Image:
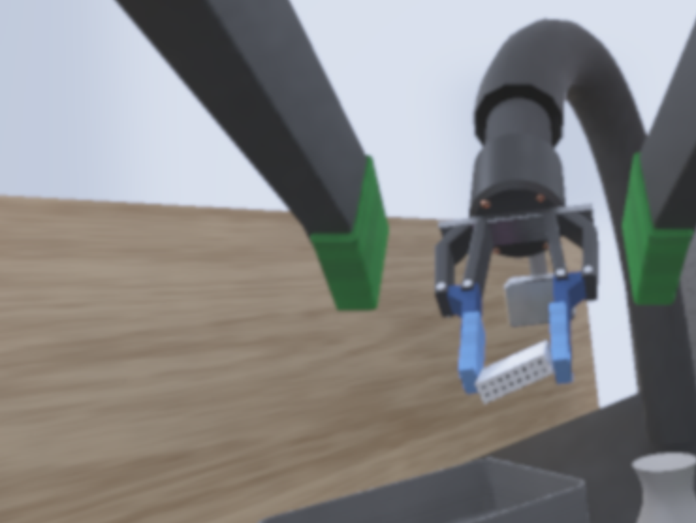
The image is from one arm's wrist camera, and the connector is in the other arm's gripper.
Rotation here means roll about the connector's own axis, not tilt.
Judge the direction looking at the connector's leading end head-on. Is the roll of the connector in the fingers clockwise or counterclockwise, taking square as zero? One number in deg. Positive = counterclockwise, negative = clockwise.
18
